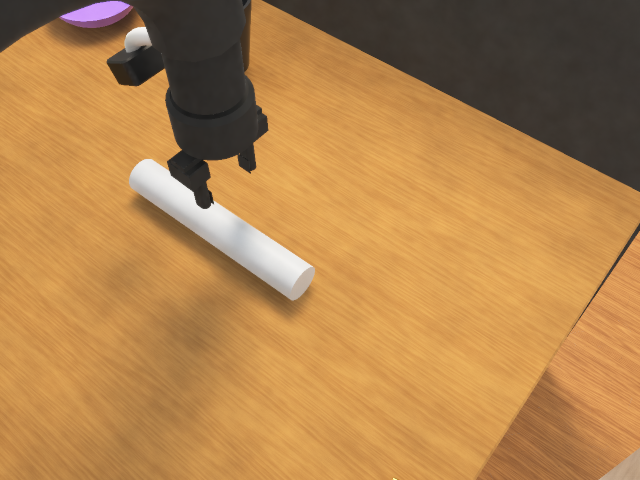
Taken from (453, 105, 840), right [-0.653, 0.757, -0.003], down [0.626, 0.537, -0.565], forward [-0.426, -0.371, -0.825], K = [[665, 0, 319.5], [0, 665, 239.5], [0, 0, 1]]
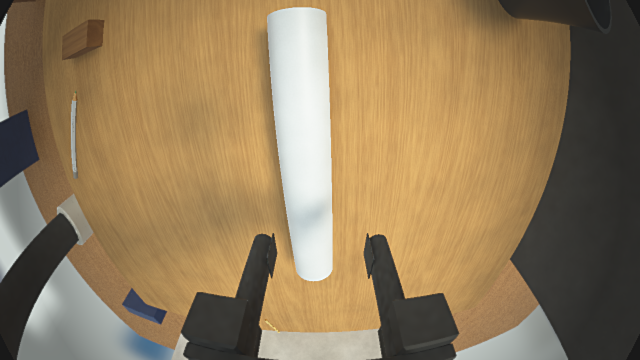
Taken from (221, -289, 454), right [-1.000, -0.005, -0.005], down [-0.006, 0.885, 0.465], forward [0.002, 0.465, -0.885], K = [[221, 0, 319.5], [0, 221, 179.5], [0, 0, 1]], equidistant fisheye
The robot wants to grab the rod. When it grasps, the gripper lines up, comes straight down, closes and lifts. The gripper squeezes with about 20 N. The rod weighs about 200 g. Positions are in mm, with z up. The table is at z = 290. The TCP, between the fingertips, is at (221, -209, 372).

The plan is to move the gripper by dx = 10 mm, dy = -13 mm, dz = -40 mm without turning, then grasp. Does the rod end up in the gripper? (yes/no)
no

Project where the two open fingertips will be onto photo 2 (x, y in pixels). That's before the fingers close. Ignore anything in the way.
(269, 184) and (341, 185)

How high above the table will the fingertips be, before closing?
43 mm

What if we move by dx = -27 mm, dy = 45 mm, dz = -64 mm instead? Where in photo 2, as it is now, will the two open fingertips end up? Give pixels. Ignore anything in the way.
(324, 229) and (377, 228)
